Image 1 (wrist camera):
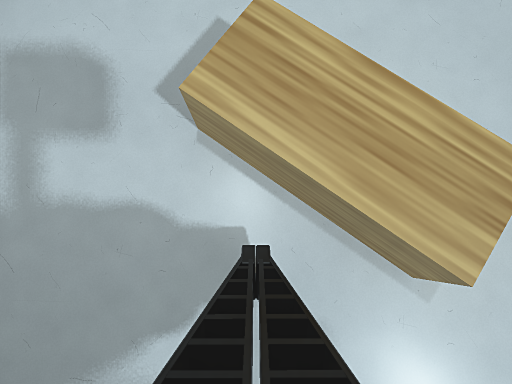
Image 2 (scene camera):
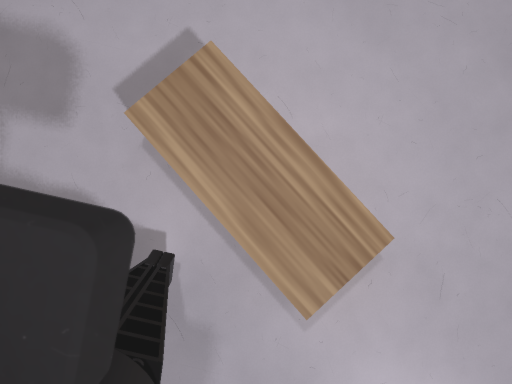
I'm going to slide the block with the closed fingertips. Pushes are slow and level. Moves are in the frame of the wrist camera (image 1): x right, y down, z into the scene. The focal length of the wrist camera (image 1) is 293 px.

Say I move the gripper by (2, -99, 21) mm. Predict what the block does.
It slides, and turns clockwise by about 30° (seen from above).

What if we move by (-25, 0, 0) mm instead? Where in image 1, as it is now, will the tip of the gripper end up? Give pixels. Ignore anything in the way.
(204, 262)

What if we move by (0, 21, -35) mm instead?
(255, 342)

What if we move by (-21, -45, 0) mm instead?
(211, 169)

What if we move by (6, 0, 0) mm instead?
(268, 262)

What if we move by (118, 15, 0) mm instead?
(500, 293)
